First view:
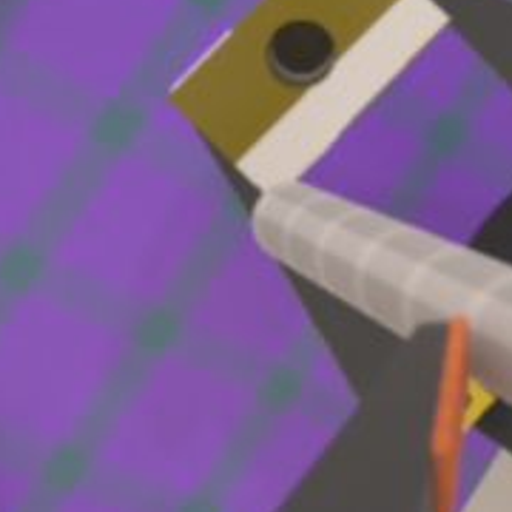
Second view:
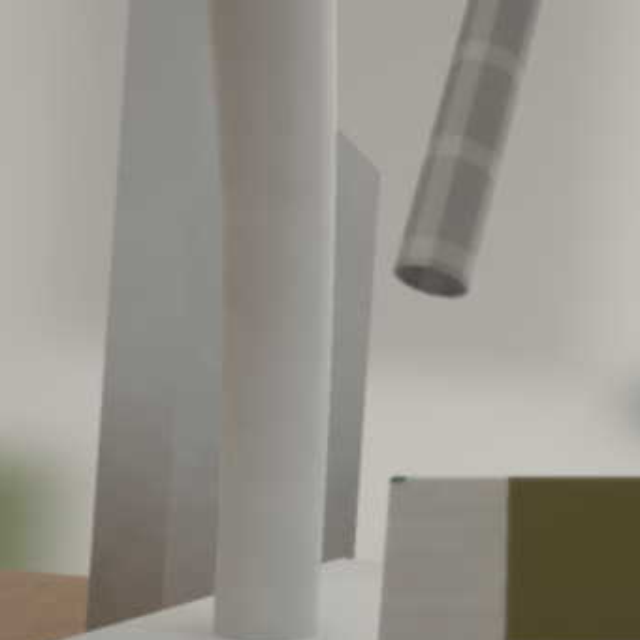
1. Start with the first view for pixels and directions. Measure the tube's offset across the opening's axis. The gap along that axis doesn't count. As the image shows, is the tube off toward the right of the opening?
No

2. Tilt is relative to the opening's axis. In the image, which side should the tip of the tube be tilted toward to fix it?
Right

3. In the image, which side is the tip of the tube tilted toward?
Left

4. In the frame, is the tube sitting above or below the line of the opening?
Below

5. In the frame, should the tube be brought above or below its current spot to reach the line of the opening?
Above

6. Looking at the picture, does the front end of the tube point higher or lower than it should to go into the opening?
lower
